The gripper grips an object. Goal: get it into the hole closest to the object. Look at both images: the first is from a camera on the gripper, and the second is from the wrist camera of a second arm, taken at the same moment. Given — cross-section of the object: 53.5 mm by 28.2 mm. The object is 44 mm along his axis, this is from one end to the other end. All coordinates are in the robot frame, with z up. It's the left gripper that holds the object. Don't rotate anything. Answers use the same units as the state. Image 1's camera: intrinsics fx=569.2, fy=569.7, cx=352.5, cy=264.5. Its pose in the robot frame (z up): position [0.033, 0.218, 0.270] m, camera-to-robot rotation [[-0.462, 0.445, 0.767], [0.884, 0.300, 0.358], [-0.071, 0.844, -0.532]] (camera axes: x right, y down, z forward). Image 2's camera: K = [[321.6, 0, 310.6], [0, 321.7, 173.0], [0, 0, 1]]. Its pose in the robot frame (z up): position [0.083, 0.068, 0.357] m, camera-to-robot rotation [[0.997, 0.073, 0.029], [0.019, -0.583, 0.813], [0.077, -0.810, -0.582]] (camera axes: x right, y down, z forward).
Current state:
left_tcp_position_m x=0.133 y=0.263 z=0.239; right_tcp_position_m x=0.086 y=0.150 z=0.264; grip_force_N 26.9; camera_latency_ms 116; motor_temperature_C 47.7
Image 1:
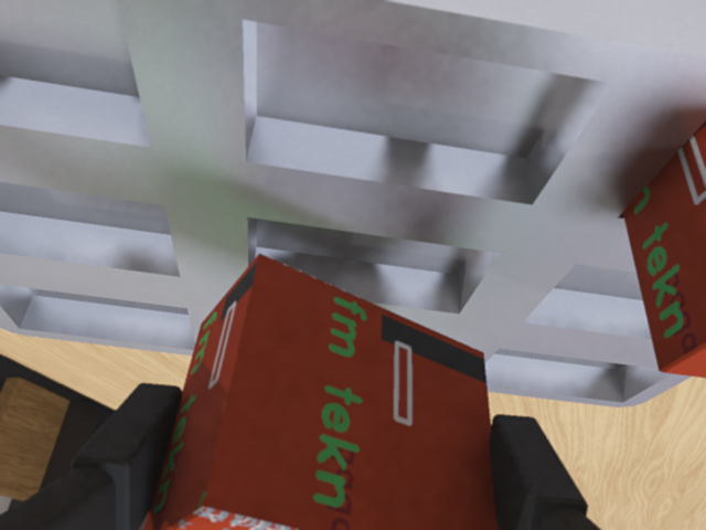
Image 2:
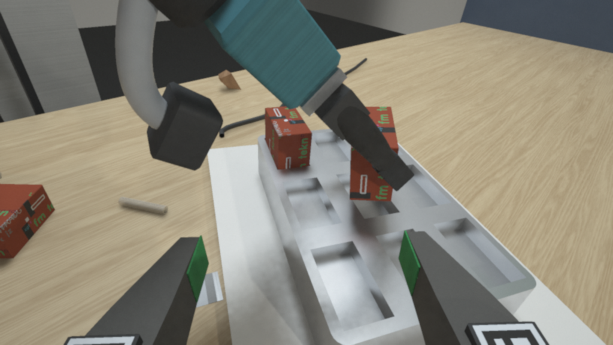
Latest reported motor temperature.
47.7 C
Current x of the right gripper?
0.086
